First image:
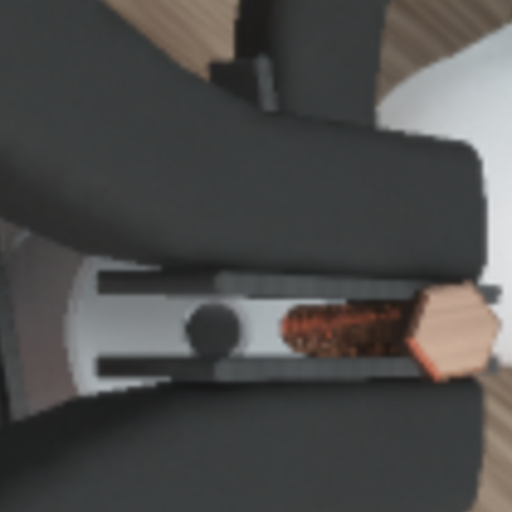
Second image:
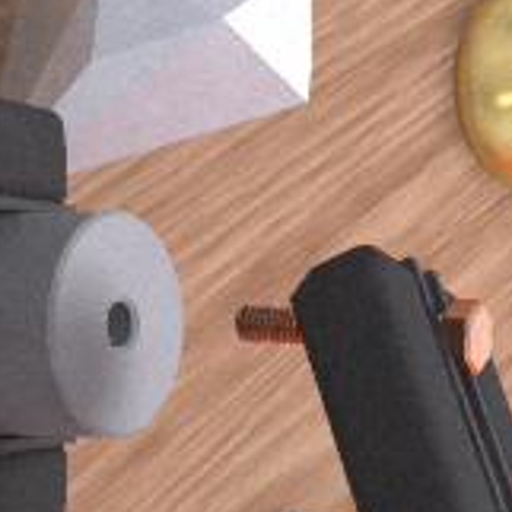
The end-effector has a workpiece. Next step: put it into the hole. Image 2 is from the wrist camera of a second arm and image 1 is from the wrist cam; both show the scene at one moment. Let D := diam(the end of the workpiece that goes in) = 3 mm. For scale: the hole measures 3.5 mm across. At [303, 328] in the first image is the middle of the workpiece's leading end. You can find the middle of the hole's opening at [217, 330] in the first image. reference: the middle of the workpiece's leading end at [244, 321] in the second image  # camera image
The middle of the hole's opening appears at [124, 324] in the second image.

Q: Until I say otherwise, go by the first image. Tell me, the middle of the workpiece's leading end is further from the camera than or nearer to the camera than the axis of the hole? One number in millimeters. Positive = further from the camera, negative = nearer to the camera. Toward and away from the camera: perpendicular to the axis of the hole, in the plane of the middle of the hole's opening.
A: 0.2

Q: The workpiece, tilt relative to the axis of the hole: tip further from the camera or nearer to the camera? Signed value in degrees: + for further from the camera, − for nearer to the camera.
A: 4

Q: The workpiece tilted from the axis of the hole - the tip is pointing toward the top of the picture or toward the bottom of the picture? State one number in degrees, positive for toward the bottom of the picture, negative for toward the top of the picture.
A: 0

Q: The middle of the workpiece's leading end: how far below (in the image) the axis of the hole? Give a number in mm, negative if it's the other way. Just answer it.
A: -0.2
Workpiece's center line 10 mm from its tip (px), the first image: [380, 330]
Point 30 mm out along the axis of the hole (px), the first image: [480, 334]
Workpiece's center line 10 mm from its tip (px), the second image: [366, 330]
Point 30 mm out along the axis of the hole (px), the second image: [489, 324]
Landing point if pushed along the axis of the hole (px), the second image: [123, 322]
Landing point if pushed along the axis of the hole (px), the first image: [219, 327]

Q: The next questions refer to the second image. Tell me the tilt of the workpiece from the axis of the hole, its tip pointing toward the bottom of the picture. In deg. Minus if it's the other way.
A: -4

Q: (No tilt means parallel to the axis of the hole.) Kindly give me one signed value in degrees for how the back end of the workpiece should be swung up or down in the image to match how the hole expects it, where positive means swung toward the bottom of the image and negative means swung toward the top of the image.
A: -4°
